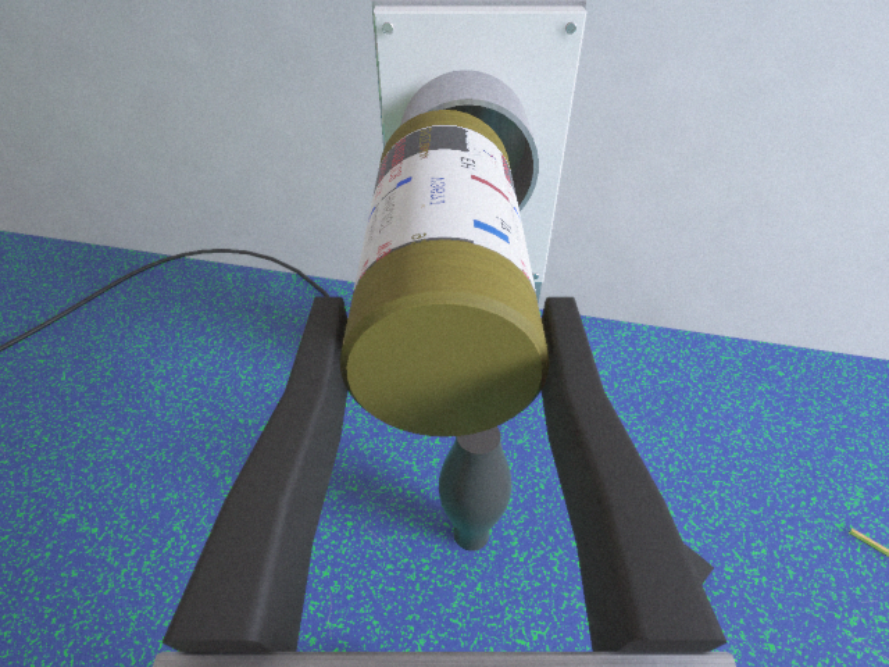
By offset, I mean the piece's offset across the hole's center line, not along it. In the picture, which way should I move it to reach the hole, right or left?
right
